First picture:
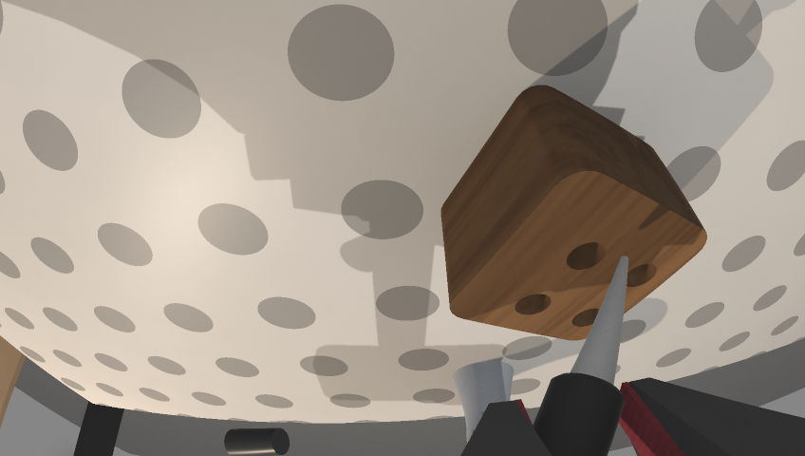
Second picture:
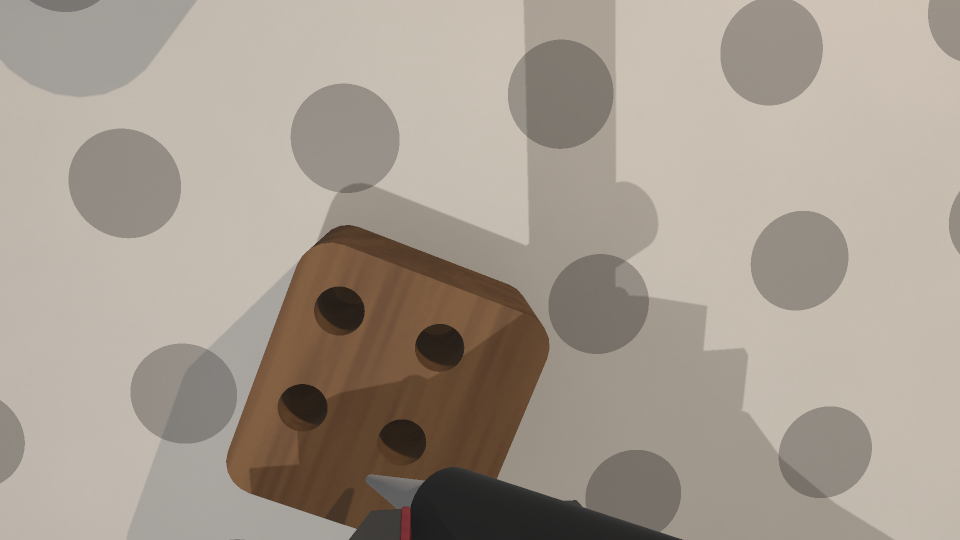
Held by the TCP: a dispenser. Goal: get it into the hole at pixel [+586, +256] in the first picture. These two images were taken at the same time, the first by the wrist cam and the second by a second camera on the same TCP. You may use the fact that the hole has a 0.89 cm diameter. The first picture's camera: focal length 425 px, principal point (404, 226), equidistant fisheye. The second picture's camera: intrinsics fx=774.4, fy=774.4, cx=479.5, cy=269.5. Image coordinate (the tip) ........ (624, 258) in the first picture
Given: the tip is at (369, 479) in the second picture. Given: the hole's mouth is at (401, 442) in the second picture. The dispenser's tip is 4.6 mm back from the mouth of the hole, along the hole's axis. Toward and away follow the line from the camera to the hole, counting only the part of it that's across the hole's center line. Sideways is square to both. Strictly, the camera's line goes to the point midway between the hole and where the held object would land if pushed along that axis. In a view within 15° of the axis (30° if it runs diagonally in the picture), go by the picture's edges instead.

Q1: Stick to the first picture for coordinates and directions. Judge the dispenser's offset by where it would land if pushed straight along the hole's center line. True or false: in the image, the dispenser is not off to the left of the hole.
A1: True
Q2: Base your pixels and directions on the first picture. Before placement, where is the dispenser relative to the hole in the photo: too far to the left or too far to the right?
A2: It's too far to the right.
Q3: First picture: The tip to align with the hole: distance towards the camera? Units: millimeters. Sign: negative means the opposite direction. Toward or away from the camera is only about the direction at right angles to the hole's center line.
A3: -1
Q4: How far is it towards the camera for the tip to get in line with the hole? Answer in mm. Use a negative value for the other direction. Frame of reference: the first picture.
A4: -1
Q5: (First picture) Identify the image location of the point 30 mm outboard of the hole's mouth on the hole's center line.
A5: (627, 388)
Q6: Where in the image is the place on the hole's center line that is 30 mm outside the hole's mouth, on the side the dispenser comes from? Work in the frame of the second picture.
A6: (396, 520)
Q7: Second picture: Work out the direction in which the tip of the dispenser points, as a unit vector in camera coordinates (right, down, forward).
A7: [-0.53, 0.05, 0.85]
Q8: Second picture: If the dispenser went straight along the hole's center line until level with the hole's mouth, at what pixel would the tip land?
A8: (371, 468)
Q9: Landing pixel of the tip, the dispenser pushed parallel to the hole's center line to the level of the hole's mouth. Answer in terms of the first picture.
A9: (617, 241)
